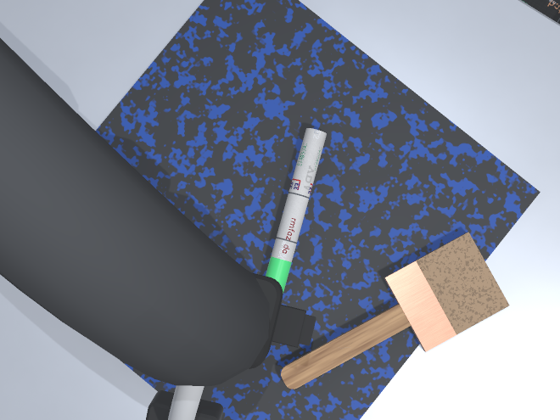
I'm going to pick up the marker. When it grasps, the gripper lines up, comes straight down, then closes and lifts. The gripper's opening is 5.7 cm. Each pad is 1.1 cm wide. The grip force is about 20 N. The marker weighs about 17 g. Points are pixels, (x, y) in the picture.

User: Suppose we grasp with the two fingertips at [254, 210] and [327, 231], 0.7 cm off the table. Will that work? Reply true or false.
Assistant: true
